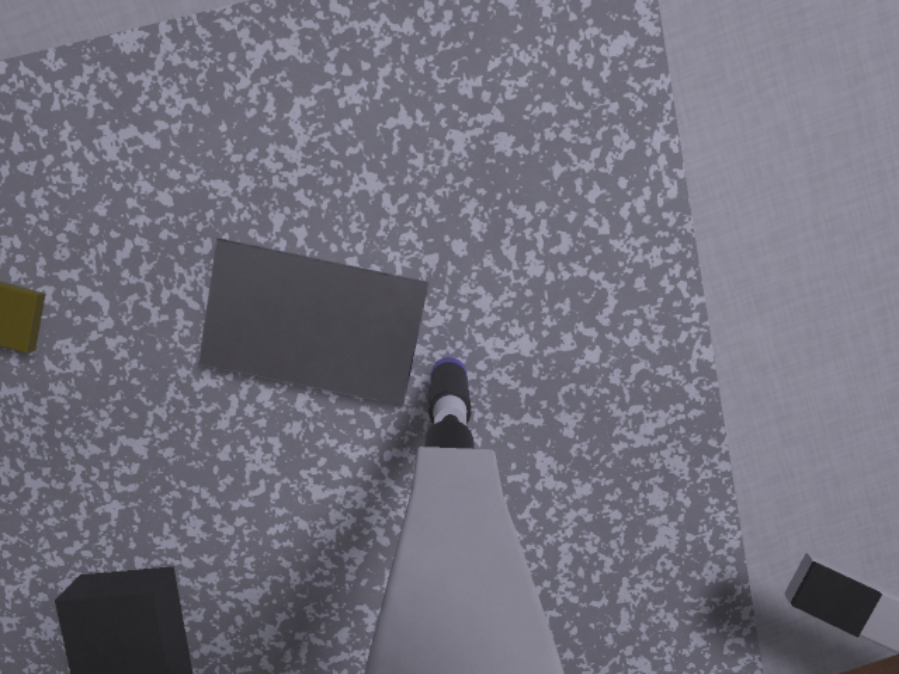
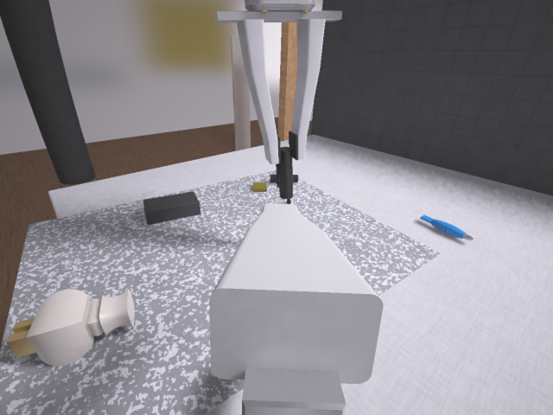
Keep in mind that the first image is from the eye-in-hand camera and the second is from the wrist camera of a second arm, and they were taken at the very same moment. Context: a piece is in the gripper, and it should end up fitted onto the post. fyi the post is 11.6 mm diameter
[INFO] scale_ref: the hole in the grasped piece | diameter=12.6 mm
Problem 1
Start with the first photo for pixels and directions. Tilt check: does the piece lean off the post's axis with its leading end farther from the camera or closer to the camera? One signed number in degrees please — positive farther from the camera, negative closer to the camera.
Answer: -4.2

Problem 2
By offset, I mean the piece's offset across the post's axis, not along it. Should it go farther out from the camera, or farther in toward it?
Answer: Farther in toward the camera, 3.3 mm.

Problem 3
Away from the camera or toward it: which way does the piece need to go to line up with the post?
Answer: toward

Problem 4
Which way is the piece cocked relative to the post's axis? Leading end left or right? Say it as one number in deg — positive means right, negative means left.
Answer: 0.9

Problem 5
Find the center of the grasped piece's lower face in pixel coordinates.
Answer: (449, 441)

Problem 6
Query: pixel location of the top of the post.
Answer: (450, 431)

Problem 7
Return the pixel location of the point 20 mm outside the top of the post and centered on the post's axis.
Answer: (451, 453)

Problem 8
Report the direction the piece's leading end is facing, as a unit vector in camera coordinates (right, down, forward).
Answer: [0.00, -0.25, 0.97]

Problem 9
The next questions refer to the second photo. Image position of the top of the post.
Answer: (289, 196)

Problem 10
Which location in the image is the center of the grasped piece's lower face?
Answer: (286, 196)

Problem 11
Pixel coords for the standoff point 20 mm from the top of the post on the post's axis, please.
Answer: (290, 180)

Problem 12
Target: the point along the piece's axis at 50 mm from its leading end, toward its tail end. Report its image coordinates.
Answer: (285, 153)

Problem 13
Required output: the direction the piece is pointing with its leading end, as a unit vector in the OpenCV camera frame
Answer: [0.04, 0.87, 0.50]

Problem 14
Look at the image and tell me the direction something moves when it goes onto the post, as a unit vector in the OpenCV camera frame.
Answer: [-0.03, 0.88, 0.48]

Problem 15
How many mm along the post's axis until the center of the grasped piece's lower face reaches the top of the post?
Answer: 0.7 mm

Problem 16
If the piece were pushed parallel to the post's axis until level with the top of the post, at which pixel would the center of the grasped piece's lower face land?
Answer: (286, 196)

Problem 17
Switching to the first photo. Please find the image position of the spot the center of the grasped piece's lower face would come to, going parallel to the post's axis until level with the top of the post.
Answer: (449, 441)

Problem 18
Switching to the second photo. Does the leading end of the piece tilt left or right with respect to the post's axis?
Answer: right

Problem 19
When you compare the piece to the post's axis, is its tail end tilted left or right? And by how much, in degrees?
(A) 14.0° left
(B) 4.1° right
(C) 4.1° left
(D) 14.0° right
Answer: C
